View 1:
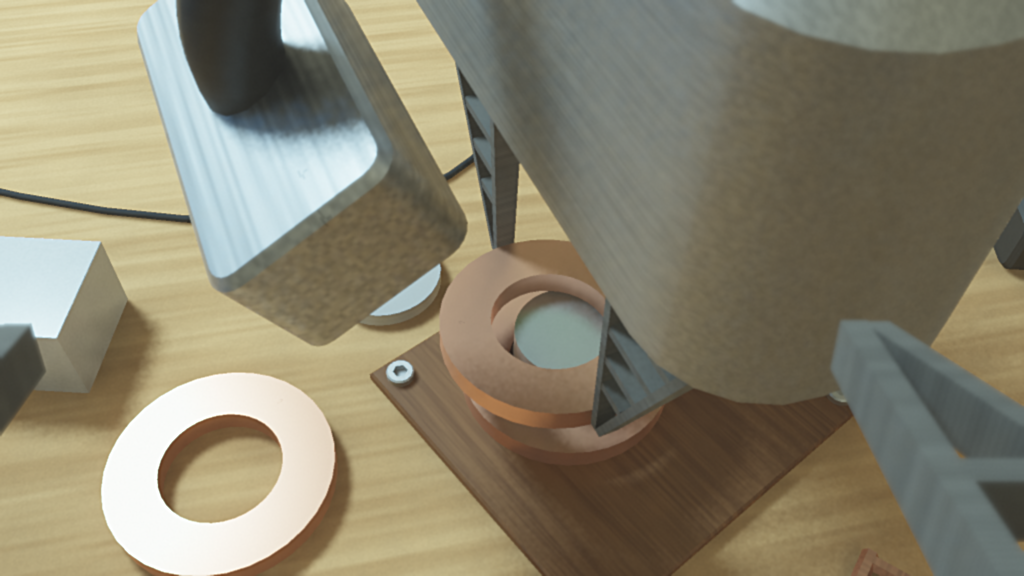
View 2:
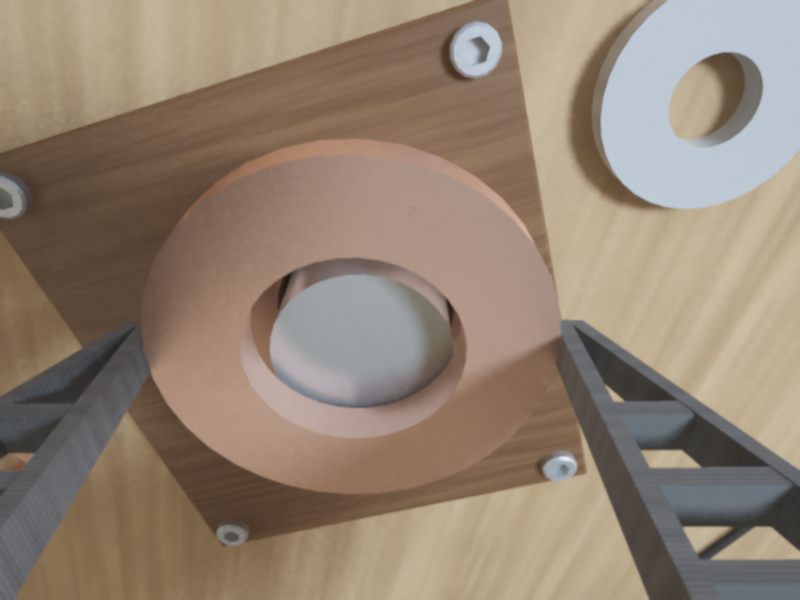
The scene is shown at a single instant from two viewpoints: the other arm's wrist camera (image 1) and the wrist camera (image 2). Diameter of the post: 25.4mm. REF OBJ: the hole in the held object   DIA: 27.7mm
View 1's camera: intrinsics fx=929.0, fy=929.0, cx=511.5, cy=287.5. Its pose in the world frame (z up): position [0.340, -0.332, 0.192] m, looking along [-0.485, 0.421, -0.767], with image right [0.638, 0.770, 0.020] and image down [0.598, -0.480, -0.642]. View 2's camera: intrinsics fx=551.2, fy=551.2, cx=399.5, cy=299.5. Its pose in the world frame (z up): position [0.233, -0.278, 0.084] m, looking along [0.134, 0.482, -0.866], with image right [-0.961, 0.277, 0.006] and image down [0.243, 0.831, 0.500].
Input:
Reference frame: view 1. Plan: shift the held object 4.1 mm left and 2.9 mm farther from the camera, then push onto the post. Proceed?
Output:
Not yet. That move goes the wrong way. Tilt the held object's tail end 2° closer to the camera, pivoting on its leading end. Move the held object 4.1 mm right and 2.9 mm farther from the camera. Then slide it straight on.
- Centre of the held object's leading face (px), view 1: (550, 335)
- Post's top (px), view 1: (569, 330)
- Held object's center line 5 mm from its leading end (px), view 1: (552, 321)
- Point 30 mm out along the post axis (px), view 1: (578, 242)
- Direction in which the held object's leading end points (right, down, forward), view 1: [-0.04, 0.67, 0.74]
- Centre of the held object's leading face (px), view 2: (356, 330)
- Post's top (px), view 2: (362, 355)
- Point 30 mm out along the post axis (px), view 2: (344, 548)
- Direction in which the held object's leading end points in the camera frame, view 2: [-0.03, -0.53, 0.85]
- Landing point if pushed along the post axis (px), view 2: (357, 325)
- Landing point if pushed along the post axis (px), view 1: (550, 339)
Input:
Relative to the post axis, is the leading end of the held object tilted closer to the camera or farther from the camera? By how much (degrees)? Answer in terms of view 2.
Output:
2° closer
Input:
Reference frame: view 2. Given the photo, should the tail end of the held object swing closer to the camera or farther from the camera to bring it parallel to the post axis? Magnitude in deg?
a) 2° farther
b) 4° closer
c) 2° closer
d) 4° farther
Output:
c
